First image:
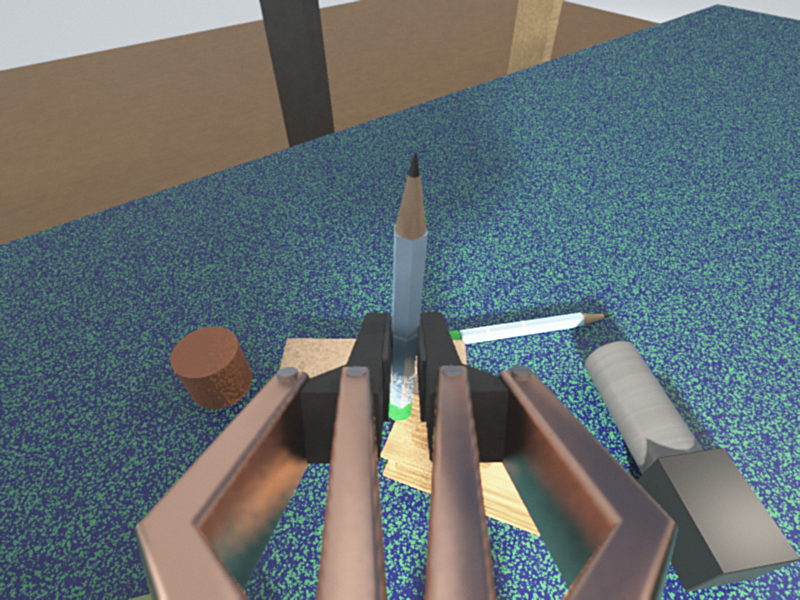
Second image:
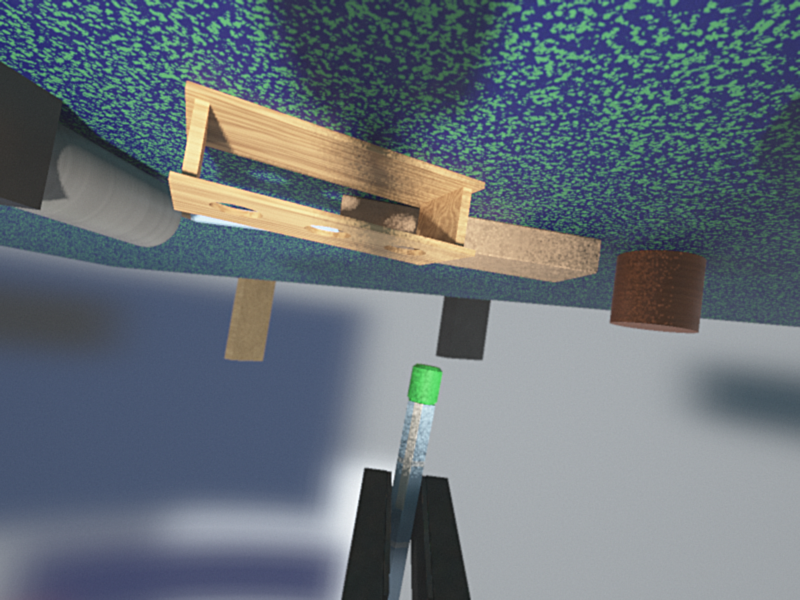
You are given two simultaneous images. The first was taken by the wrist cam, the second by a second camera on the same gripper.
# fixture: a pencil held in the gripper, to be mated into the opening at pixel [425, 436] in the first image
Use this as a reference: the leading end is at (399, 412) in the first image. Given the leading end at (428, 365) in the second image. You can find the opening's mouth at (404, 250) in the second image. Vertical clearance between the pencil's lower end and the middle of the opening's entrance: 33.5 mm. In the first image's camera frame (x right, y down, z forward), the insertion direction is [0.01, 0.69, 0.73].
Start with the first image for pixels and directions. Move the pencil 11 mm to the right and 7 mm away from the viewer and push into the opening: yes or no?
No. Swing the pencil's tail end 2° to the left, pivoting on its leading end. Then make that move, and push it straight in.
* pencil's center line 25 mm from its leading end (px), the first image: (402, 375)
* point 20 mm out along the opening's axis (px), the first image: (427, 413)
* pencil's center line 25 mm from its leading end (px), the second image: (412, 451)
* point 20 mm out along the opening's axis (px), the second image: (395, 314)
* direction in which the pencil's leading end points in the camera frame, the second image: [0.19, -0.98, 0.06]
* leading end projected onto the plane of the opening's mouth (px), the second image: (444, 252)
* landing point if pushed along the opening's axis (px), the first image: (400, 450)
